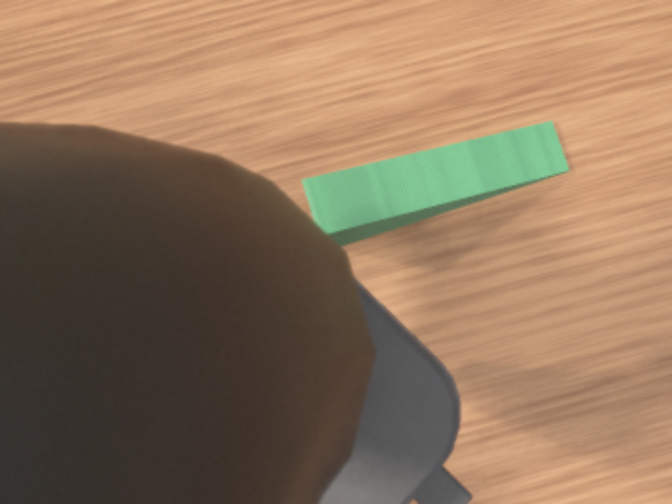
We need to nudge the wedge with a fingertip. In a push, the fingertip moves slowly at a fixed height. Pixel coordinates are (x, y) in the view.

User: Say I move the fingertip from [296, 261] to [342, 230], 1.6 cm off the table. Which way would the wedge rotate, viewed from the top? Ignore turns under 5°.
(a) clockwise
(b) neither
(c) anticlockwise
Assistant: b
